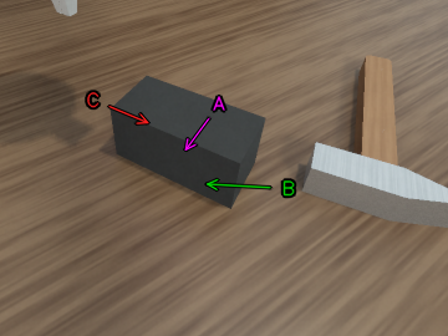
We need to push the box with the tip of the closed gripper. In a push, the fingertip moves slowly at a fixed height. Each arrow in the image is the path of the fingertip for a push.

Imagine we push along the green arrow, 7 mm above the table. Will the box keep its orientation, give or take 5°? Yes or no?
No

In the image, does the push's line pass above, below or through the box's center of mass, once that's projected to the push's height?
Below it

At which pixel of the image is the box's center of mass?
(185, 137)

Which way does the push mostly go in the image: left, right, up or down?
left

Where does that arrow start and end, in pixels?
From (270, 187) to (207, 184)
